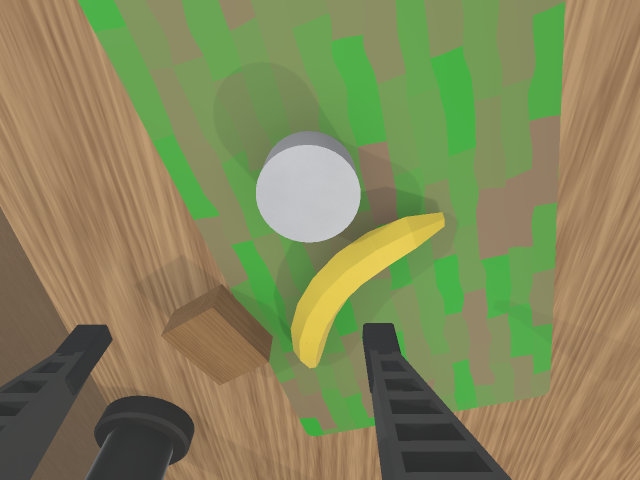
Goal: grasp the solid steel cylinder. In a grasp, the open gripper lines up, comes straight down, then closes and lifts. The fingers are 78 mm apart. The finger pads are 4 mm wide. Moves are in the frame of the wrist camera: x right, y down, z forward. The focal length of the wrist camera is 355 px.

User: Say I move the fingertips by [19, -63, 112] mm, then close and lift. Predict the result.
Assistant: It's held firmly, and lifts cleanly.

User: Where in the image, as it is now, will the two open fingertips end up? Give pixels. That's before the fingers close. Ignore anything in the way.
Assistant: [246, 184] and [371, 183]

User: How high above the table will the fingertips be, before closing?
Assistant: 9 mm
